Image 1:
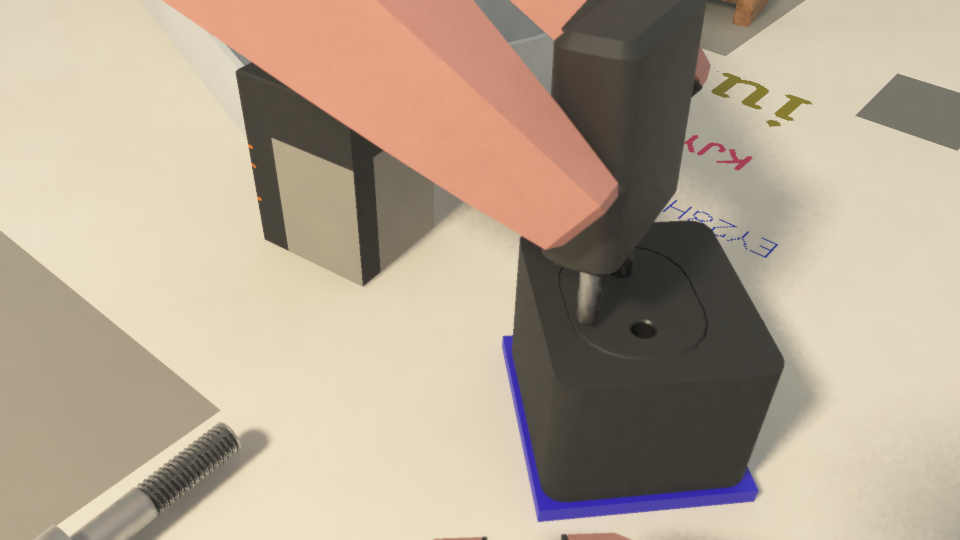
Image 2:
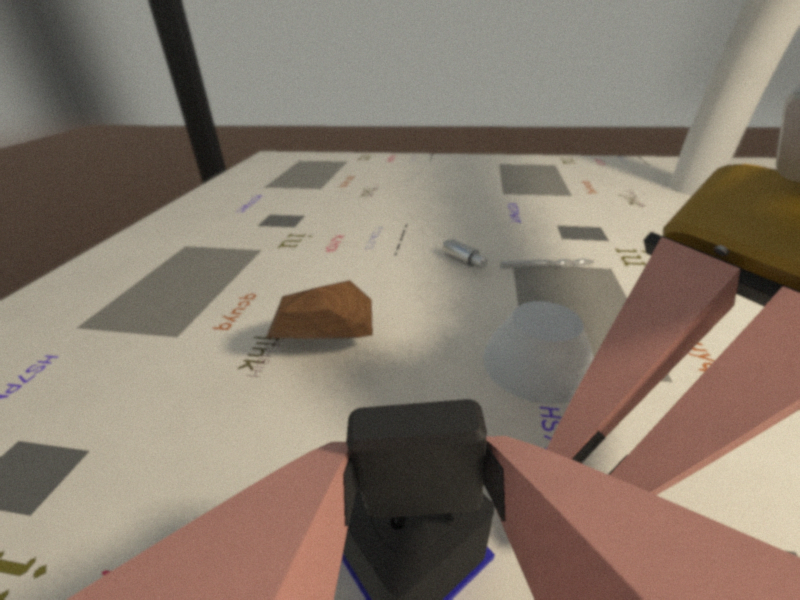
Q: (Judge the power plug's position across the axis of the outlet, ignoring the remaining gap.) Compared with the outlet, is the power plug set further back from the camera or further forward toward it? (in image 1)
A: Further forward
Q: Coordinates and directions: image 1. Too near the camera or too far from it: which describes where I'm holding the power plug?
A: Too near the camera.
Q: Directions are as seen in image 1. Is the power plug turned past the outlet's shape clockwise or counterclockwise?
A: clockwise
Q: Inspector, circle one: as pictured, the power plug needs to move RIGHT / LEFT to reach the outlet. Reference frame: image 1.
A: Right
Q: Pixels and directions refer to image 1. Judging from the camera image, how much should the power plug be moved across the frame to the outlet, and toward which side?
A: 5.6 mm toward the right
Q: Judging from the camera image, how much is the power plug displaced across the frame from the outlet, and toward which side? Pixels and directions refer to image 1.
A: 5.6 mm toward the left
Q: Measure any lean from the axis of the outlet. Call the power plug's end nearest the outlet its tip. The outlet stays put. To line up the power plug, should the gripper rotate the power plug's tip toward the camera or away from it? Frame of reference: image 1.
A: Rotate the tip 5° away from the camera.
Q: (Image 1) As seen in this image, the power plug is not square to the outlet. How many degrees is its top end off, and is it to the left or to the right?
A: 2 degrees, to the left
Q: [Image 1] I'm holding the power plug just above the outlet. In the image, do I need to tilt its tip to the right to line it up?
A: No
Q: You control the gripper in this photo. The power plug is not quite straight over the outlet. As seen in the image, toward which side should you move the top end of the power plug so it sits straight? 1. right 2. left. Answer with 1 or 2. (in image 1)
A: 1
